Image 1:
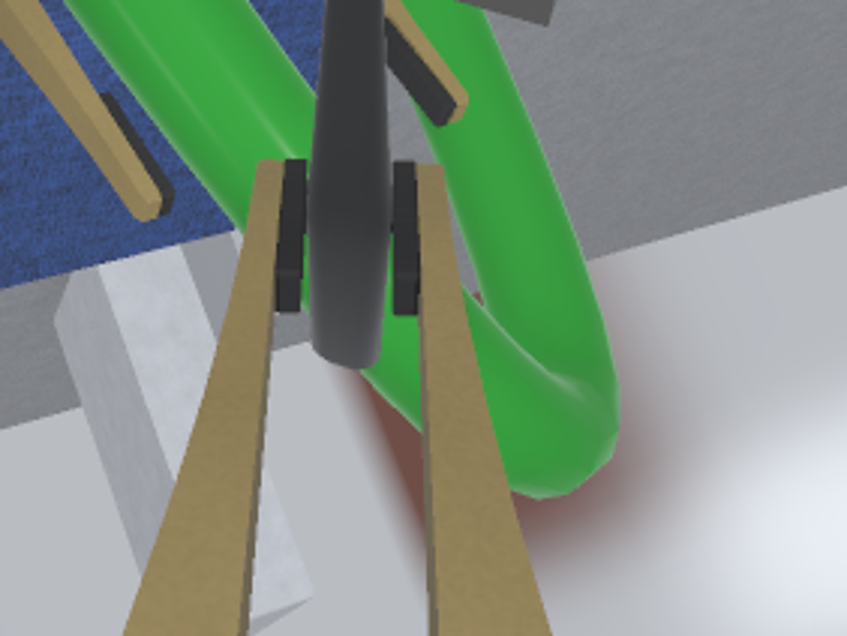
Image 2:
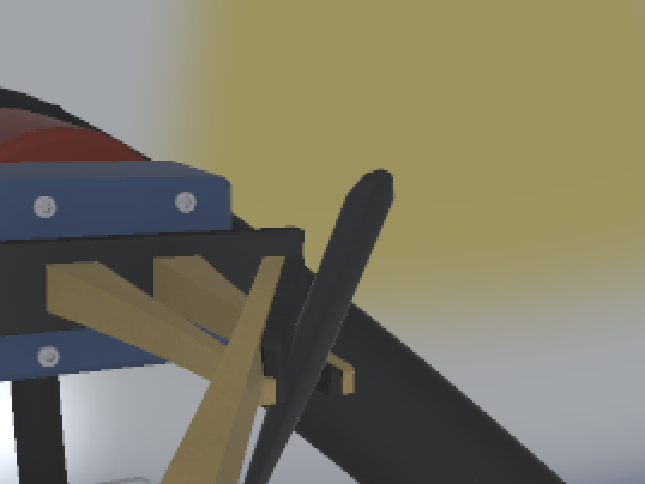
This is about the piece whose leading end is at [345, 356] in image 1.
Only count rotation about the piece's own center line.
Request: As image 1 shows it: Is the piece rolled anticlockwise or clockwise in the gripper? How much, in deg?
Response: Clockwise, 17°
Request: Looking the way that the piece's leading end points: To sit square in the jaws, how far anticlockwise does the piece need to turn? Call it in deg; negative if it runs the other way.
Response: 17
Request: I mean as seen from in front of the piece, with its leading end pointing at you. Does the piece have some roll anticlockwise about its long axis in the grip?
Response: Yes
